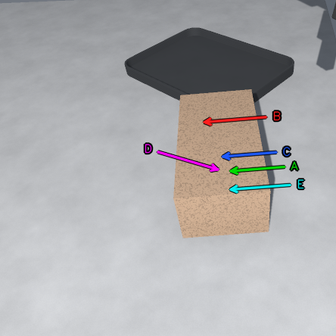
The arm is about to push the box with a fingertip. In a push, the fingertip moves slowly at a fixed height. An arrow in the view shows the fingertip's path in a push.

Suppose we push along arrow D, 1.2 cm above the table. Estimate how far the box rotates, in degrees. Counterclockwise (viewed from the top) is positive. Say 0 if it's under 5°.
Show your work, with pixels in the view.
The push goes from (158, 152) to (217, 169).
In the view, it goes mostly right.
The center of mass is at (220, 157). Projected to the push's height, it's at (221, 169).
The push's line passes through the center of mass.
Pushing right, through the center of mass, slides it with almost no turn.
Answer: 0
